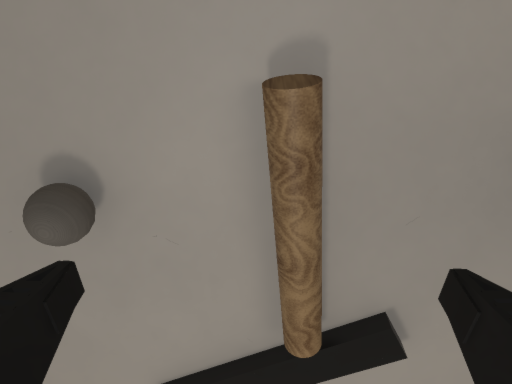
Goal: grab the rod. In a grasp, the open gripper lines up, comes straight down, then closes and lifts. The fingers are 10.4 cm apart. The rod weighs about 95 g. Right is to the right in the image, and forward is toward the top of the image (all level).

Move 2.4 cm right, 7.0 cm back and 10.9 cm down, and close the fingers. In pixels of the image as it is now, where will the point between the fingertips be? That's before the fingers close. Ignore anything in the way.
[298, 237]

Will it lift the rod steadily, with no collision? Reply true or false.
true
